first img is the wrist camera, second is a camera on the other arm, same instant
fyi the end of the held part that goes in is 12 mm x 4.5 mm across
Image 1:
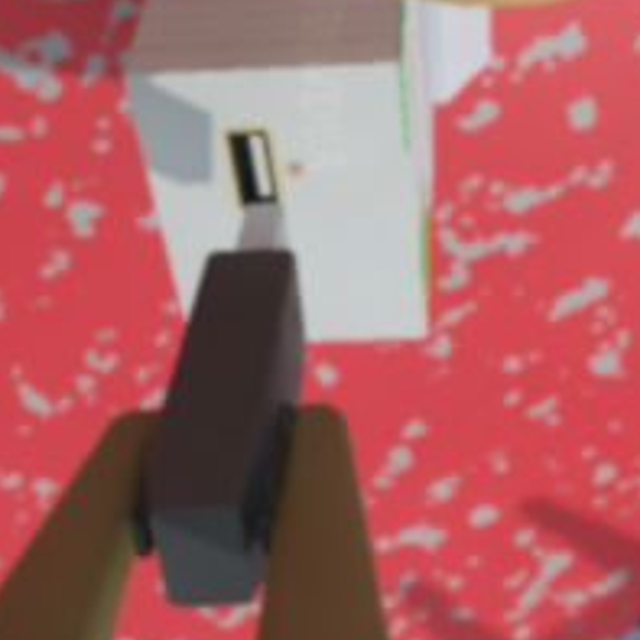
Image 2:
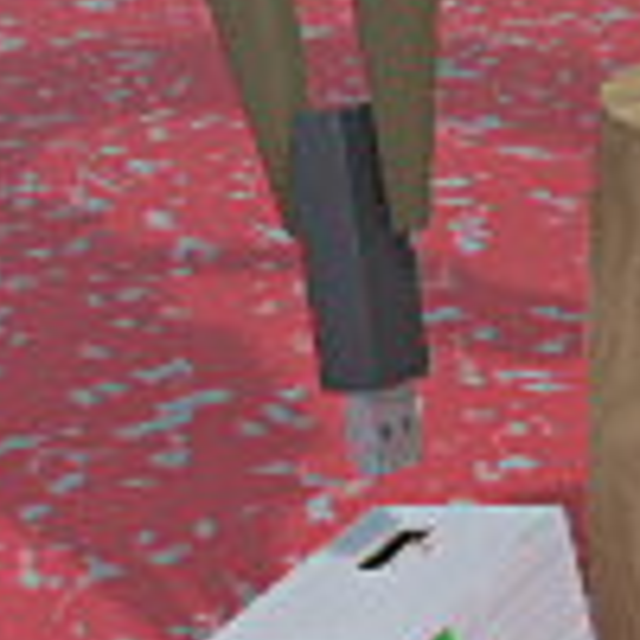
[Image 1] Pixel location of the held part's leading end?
x=270, y=246
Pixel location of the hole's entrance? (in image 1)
x=253, y=170
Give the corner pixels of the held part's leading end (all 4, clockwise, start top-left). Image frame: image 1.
x=245, y=203, x=284, y=201, x=295, y=288, x=258, y=290
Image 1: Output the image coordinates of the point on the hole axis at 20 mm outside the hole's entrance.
x=234, y=282
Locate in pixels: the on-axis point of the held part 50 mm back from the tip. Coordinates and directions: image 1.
x=203, y=551
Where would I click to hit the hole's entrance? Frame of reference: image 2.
x=394, y=549
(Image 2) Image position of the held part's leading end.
x=388, y=468
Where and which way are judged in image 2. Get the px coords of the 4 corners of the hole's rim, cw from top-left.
x=357, y=568, x=401, y=531, x=430, y=531, x=386, y=568
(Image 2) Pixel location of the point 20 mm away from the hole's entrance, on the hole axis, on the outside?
x=359, y=420
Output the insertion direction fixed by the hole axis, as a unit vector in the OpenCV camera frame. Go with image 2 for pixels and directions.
[0.27, 0.85, 0.46]
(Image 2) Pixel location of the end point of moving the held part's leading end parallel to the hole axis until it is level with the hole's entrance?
x=410, y=552
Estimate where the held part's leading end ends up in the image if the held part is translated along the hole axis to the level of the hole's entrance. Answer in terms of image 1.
x=281, y=175
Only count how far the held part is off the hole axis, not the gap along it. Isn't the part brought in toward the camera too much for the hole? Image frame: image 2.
Yes
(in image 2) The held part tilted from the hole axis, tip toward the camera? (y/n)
yes
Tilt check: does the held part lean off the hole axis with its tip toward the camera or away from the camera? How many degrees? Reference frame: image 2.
toward, 9°
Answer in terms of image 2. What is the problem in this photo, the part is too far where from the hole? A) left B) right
B
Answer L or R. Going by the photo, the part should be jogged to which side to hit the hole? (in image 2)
L
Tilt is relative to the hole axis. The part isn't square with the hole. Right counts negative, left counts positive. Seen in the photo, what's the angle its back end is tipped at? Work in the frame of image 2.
-7°
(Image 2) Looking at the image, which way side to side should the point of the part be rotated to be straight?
Right
